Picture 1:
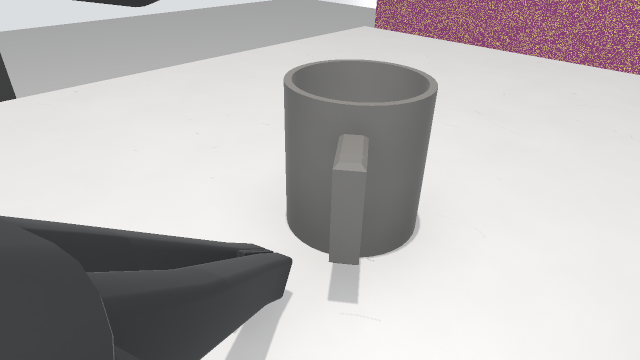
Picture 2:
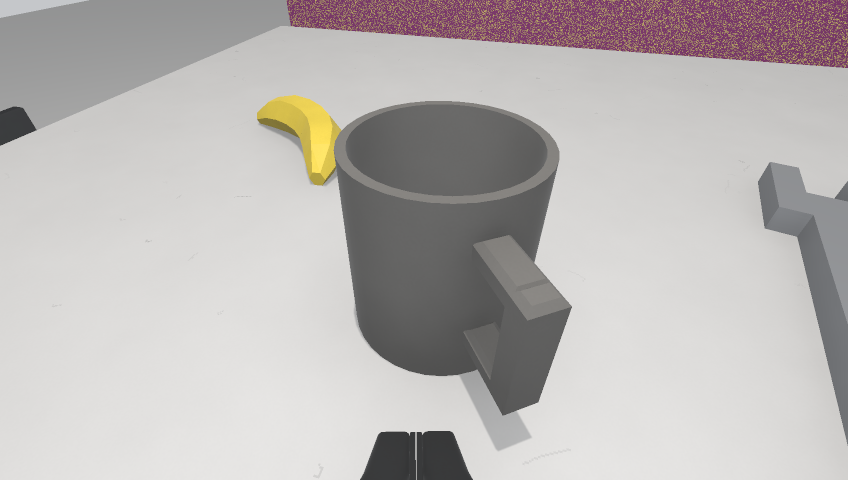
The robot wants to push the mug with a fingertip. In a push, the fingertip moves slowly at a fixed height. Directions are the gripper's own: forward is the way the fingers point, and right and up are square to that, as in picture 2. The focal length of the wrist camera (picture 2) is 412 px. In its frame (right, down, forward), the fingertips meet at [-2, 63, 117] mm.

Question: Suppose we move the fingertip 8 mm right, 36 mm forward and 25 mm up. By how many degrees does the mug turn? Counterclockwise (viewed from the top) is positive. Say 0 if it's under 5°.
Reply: 0
